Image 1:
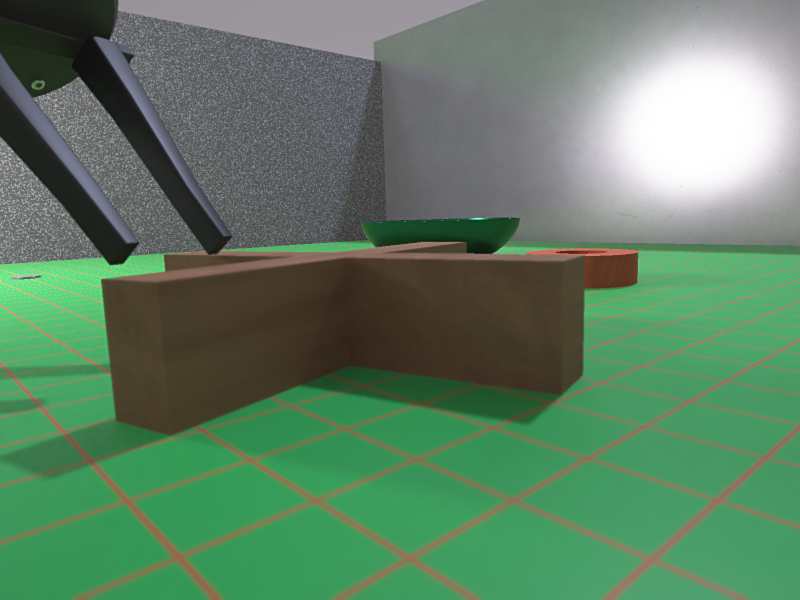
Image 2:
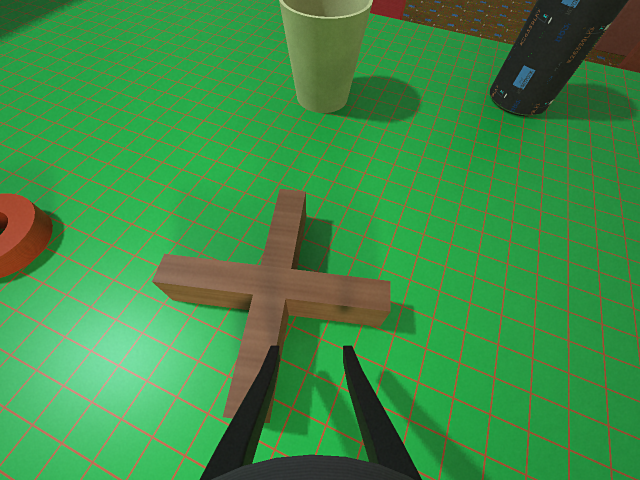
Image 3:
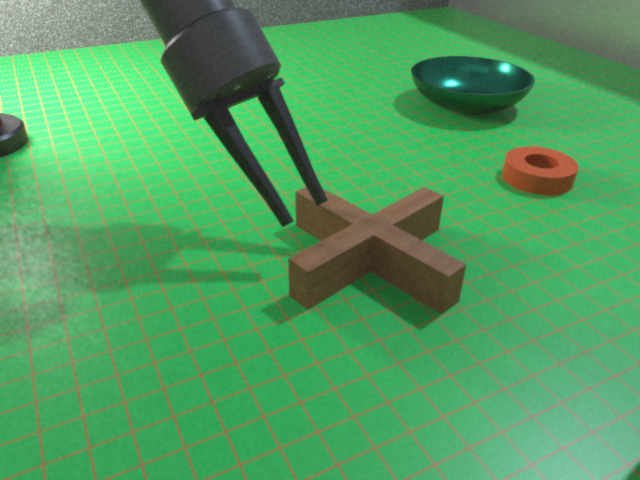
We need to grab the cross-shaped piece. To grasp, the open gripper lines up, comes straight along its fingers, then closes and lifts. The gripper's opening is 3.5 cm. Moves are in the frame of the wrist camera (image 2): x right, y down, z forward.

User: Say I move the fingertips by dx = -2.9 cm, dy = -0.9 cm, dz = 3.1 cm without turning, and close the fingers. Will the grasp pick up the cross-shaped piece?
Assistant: Yes.

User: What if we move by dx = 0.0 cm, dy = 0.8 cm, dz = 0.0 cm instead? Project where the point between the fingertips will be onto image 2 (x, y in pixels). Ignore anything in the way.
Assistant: (311, 369)

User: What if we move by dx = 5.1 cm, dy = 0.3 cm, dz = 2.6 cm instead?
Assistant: (392, 343)
